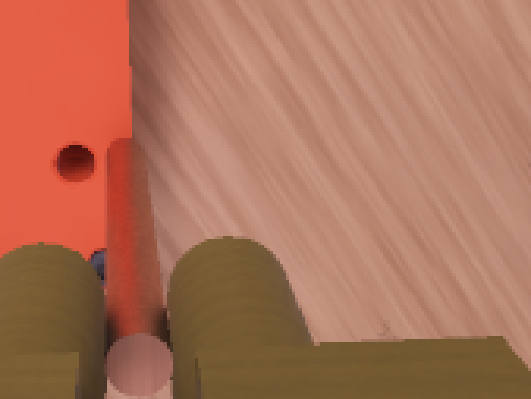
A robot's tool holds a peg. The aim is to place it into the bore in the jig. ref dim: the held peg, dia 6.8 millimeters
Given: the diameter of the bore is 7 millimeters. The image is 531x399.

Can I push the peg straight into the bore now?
No. Shift the peg 8.4 mm to the left and 2.7 mm away from the viewer. Then guide it straight in.
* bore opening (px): (75, 164)
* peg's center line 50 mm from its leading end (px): (133, 286)
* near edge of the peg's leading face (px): (126, 137)
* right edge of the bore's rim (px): (95, 166)
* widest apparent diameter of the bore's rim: 41 px
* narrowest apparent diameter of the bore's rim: 39 px
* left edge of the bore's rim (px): (55, 163)
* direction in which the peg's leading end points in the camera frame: [-0.04, -0.19, 0.98]
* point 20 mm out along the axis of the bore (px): (68, 206)
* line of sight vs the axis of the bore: 18°
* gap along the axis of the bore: 1.7 mm
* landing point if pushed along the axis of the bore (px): (125, 153)
